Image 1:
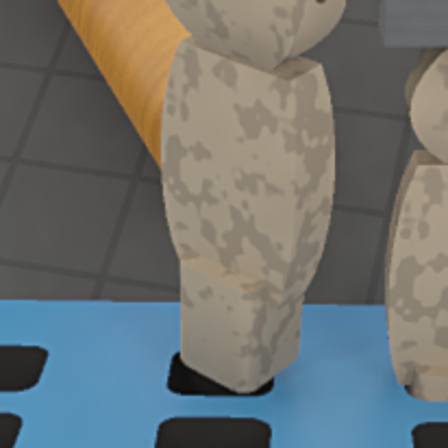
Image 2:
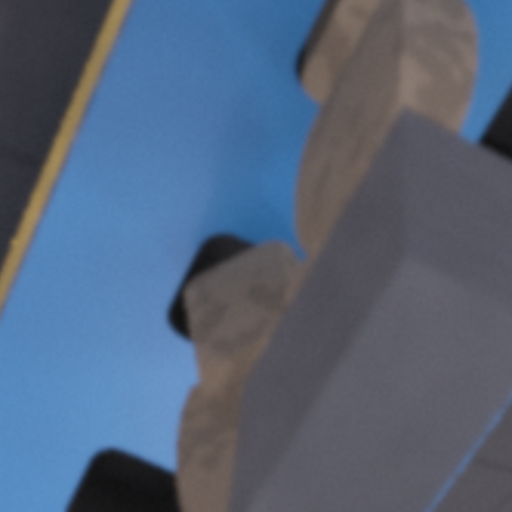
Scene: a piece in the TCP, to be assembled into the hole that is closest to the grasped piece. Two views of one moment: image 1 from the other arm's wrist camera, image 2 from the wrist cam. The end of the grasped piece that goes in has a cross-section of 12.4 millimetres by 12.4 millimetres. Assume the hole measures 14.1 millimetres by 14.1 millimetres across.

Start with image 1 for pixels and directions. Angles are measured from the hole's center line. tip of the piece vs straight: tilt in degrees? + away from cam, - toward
+11°

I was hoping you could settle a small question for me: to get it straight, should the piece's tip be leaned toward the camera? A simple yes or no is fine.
Yes

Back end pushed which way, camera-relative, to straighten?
Away from the camera.

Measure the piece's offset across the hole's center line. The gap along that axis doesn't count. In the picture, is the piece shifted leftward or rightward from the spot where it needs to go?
It's shifted rightward.

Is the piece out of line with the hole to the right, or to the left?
right

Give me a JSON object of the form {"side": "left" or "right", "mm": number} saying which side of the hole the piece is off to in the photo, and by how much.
{"side": "right", "mm": 2.4}

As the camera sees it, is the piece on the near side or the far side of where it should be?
the near side
